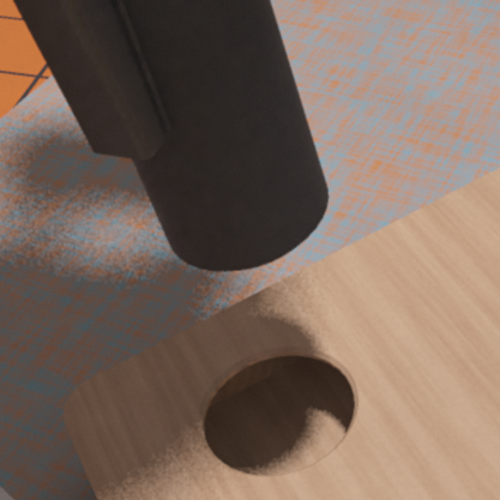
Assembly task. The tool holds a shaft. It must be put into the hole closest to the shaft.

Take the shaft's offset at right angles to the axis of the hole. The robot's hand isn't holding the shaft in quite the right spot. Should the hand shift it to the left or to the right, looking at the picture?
It should shift it to the left.
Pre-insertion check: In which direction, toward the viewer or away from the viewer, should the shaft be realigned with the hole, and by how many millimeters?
Toward the viewer, 5.4 mm
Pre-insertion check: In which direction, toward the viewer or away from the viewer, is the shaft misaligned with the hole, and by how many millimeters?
Away from the viewer, 5.4 mm
